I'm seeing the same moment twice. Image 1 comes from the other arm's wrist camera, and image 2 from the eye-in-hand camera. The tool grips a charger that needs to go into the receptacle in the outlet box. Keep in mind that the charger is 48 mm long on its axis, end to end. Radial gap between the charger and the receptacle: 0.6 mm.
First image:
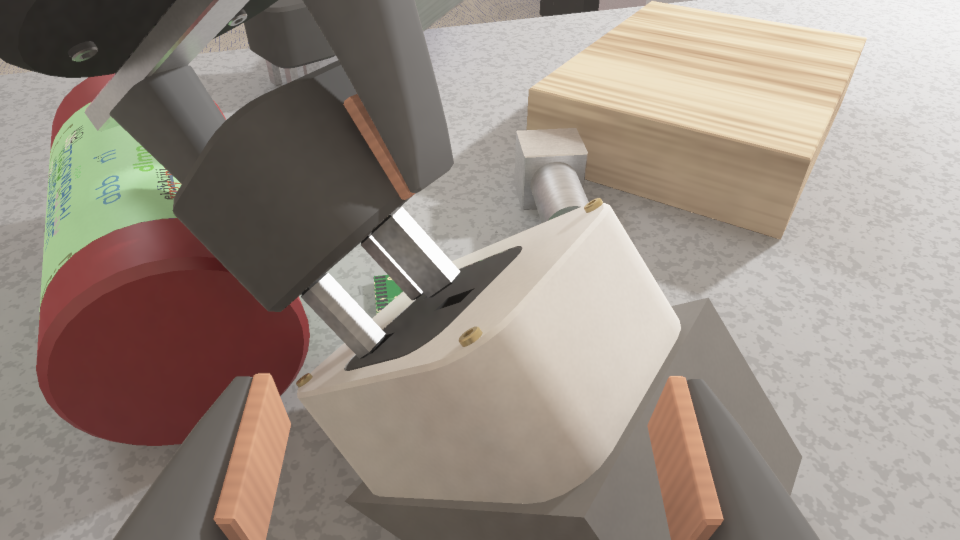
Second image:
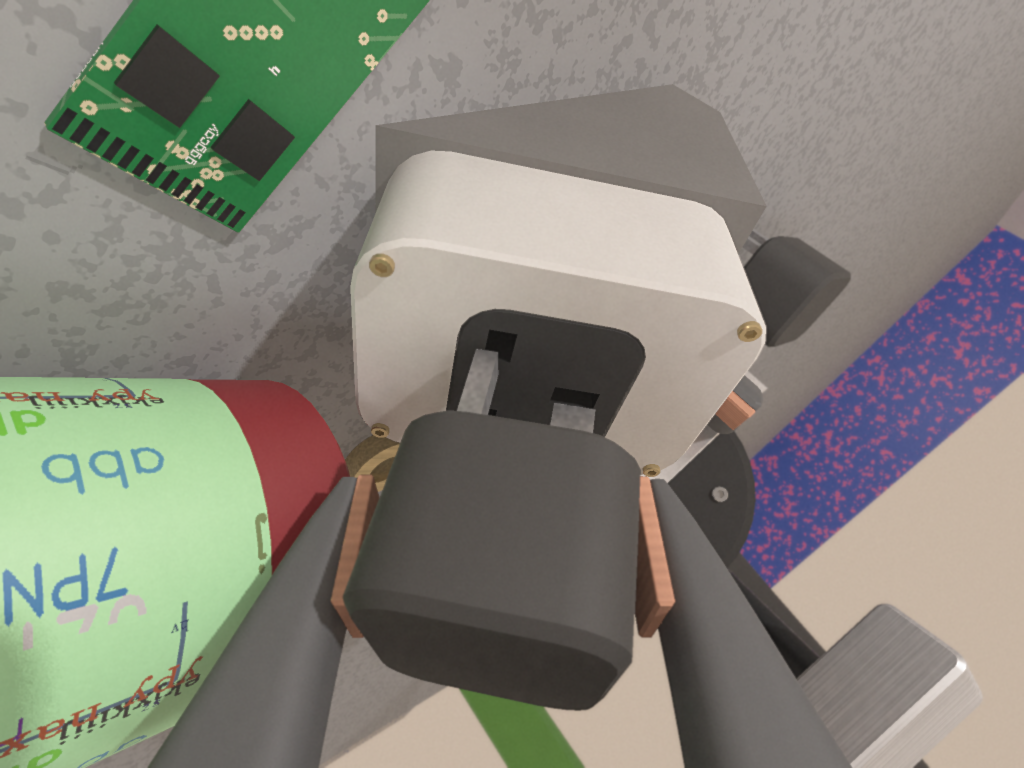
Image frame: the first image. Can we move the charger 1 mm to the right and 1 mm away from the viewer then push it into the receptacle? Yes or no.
No. Swing the charger's rear end 7.3° to the right and 3.8° toward the viewer, pivoting on its tip. Roll it 9.5° clockwise, as seen from its rear end. Then make that move, and push it straight in.
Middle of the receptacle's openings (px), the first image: (433, 306)
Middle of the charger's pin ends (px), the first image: (424, 301)
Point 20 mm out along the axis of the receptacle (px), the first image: (380, 230)
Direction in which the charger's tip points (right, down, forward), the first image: [0.66, 0.74, 0.15]
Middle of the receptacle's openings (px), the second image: (537, 392)
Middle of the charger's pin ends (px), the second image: (536, 404)
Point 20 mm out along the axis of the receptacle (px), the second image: (535, 479)
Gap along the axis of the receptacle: 2 mm
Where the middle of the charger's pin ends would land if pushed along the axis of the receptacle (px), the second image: (536, 395)
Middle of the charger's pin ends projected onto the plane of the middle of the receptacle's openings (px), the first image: (430, 309)

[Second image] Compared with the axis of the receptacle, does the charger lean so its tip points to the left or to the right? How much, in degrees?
7.9° right

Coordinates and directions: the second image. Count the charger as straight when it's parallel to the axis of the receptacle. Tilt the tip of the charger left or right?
Left
